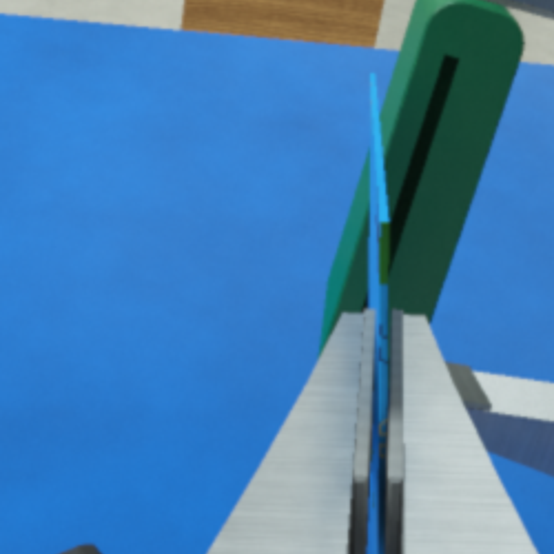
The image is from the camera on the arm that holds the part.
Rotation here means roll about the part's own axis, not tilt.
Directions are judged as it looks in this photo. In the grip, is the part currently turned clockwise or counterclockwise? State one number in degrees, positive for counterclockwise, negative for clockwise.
2

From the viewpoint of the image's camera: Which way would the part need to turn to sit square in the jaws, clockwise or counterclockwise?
clockwise

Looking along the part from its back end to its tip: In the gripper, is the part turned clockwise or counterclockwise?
counterclockwise

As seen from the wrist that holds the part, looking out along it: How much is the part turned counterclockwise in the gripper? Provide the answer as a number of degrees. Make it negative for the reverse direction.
2
